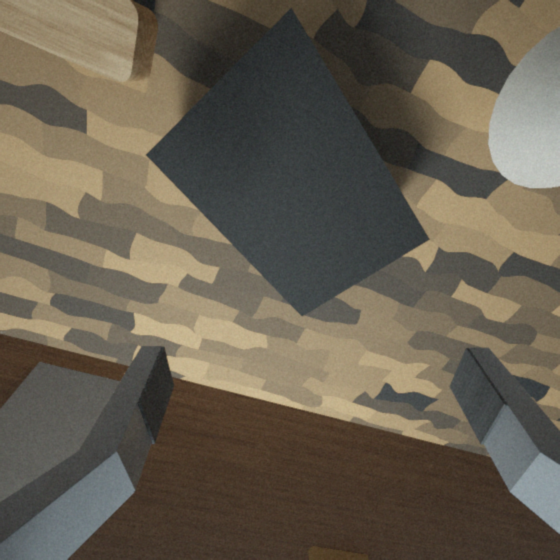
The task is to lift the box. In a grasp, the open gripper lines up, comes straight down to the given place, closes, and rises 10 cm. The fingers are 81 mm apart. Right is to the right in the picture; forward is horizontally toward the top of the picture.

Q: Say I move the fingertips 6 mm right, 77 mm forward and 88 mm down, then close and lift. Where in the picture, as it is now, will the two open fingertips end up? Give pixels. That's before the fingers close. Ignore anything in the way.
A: [214, 51] and [425, 53]

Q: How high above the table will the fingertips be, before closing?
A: 25 mm

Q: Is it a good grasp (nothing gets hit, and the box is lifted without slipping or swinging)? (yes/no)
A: no
